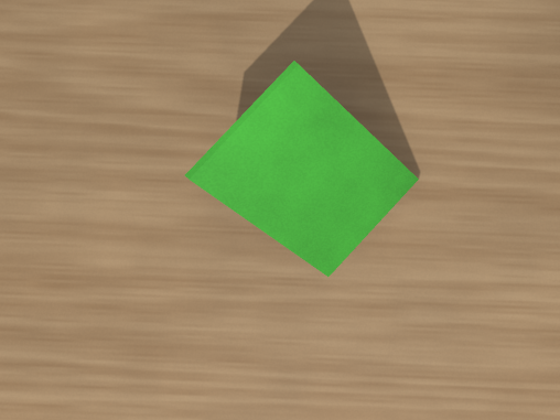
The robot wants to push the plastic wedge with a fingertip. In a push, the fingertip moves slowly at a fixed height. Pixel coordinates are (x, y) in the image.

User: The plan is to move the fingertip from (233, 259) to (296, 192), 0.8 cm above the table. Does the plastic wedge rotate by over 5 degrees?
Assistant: Yes
